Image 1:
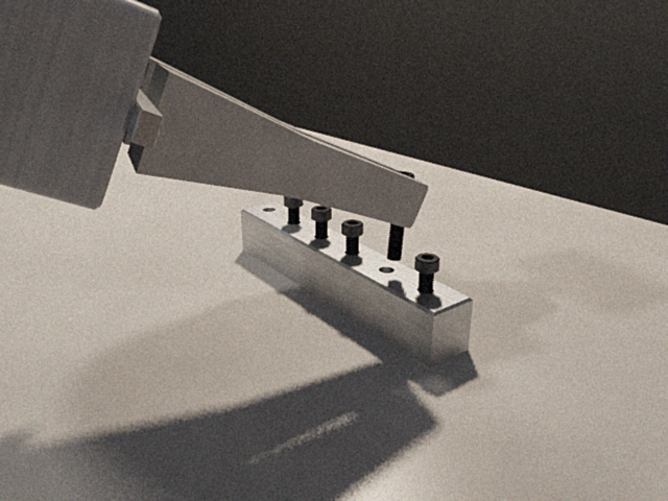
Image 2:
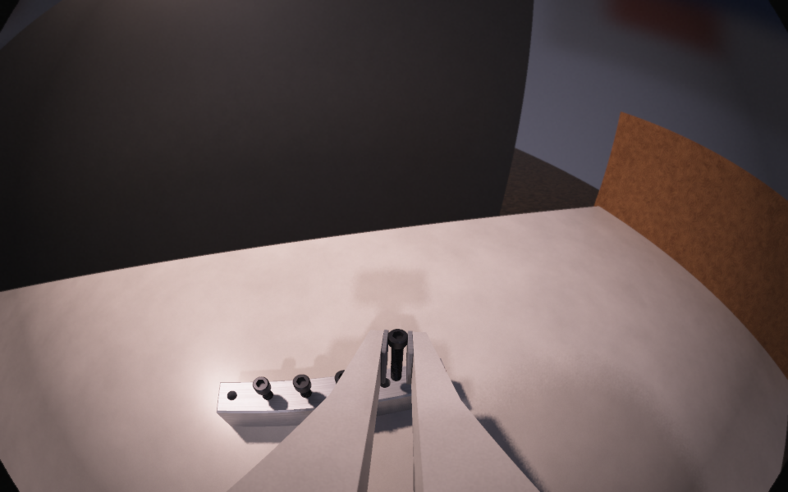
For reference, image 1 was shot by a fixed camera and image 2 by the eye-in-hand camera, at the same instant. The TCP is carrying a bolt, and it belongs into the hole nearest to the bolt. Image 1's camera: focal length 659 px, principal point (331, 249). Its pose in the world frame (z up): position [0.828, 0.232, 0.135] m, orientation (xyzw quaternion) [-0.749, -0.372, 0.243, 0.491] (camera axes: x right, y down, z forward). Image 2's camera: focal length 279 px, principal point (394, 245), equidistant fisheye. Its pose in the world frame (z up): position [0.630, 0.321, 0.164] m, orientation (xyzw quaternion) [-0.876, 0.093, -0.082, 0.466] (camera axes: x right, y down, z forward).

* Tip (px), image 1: (393, 258)
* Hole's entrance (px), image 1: (386, 269)
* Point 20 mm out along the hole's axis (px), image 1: (388, 223)
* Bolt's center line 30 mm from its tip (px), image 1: (401, 183)
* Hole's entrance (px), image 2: (384, 382)
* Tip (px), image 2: (396, 377)
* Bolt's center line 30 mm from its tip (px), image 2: (397, 340)
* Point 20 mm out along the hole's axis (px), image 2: (386, 364)
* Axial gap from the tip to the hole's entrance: 7.3 mm
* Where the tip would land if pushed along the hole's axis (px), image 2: (395, 383)
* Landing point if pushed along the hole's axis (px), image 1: (393, 275)
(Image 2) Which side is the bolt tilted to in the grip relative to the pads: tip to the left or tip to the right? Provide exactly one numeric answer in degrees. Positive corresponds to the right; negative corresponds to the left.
0
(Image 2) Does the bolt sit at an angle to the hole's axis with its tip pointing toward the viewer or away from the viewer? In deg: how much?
Toward, 5°
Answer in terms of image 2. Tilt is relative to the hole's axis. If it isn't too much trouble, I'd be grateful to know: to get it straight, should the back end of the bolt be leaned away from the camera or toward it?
Toward
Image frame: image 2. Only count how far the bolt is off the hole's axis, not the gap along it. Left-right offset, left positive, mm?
-5.9 mm
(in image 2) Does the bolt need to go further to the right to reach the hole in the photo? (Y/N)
N
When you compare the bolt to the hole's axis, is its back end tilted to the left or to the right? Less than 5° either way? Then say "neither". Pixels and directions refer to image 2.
neither
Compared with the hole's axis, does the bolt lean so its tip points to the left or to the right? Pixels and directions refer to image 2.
Right
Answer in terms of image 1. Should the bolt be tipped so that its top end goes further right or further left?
left
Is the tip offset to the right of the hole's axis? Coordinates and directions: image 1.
Yes
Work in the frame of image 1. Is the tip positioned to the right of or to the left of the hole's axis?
Right
